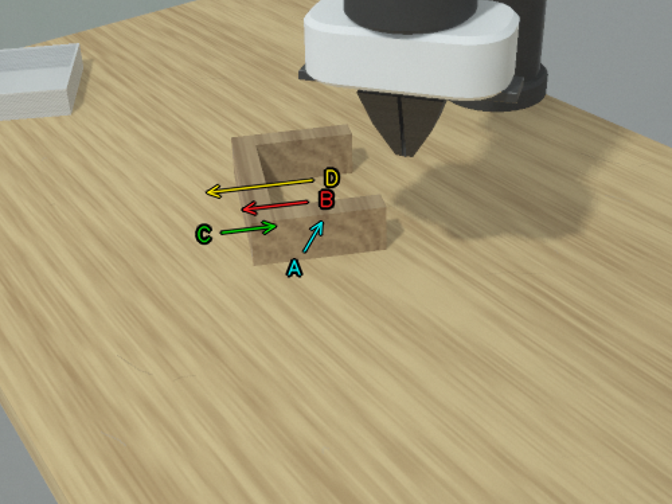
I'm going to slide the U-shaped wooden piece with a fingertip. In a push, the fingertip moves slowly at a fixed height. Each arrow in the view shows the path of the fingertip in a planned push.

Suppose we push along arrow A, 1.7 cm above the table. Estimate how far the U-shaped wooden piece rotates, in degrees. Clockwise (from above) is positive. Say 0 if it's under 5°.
-9

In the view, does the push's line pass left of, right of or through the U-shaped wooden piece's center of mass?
Right of it

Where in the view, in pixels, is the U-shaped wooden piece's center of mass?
(287, 192)

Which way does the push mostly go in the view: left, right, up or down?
up

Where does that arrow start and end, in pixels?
From (304, 251) to (321, 222)
